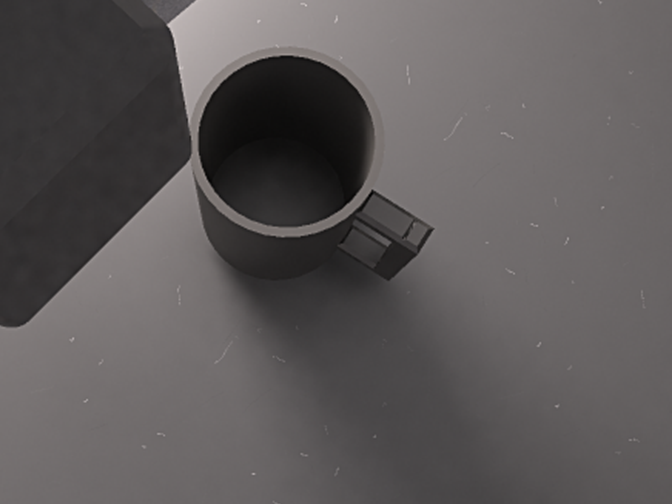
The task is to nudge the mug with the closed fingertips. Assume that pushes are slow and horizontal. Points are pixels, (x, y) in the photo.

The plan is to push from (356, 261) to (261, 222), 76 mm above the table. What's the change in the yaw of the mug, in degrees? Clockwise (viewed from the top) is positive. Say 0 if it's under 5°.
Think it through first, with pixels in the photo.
In the photo, it goes mostly left.
The center of mass is at (292, 189). Projected to the push's height, it's at (297, 167).
The push's line passes below the center of mass.
Pushing left, below the center of mass, turns it clockwise.
Answer: 32
